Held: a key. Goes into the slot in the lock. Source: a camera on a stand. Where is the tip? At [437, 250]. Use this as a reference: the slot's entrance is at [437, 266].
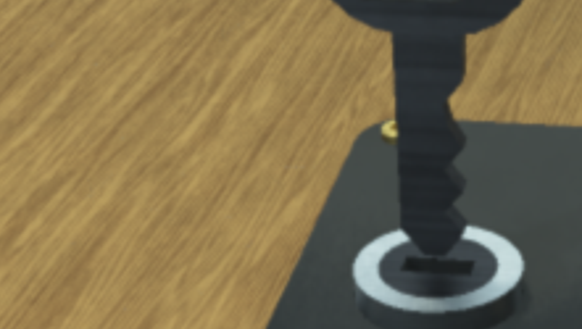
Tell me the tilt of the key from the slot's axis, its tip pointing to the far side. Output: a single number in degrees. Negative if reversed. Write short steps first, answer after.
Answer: If it were straight, the key would be seen about 59° from end-on
It's seen about 59° from end-on
Its top leans 59 - 59 = 0°
=> 0
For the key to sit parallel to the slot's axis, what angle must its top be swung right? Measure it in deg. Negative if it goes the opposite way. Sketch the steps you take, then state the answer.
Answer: Tip at [437, 250]
20 mm back along its center line: [430, 85]
If it were straight, that would be at [430, 85]
The difference has a component of 0.0 px left
At about 9.57 px/mm, that's 0.0 / 9.57 = 0.0 mm
Its top leans asin(0.0 / 20) = 0° that way
=> 0
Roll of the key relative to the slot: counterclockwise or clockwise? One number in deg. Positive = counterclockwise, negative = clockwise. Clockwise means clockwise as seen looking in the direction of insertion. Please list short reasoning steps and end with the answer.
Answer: Across its tip, its midline runs from [427, 249] to [447, 250]
Matched to the slot, that would run from [427, 249] to [447, 250]
So it's rolled about 0°
=> 0
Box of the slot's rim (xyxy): [400, 256, 475, 276]
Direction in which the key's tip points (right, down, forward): [0.05, 0.88, 0.48]
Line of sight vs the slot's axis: 59 degrees
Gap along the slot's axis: 2.1 mm
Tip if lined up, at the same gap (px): [437, 250]
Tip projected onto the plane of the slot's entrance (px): [437, 266]
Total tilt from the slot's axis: 0 degrees
